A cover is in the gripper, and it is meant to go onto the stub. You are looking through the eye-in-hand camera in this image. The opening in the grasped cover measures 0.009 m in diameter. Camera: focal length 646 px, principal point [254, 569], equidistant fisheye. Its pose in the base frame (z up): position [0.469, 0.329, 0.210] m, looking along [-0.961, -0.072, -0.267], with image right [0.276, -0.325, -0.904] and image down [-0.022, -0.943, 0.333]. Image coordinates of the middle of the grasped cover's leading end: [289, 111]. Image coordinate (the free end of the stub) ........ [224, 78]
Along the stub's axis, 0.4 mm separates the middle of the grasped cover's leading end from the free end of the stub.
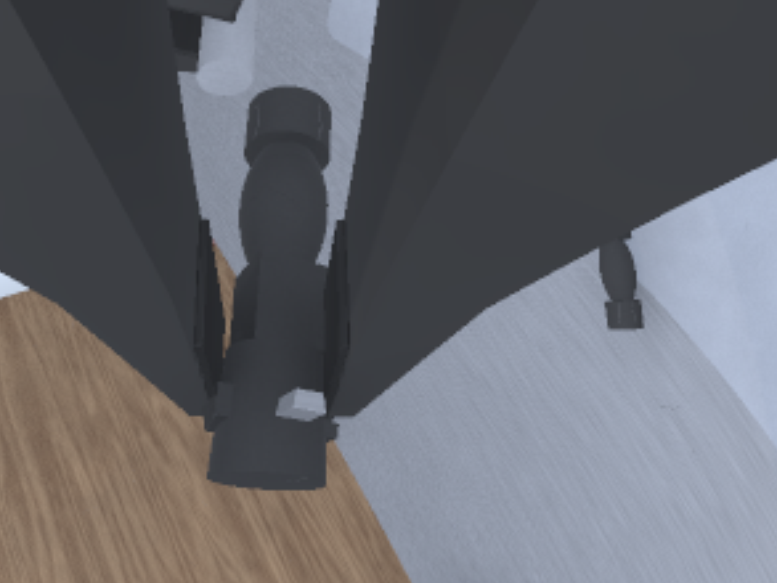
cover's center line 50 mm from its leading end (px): [272, 384]
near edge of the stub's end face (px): [224, 59]
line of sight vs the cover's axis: 49 degrees
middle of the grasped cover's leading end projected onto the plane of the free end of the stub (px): [289, 109]

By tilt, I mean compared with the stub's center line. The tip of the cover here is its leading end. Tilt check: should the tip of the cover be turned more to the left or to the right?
left

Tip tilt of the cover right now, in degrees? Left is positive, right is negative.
-2°

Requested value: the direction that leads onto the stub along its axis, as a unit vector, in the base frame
[0.00, 0.93, -0.36]

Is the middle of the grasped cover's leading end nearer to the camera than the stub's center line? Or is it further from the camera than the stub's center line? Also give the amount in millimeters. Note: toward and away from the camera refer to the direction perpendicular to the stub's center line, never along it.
further, 7.4 mm

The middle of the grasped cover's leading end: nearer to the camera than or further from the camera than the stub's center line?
further

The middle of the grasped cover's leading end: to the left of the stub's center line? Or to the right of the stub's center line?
right
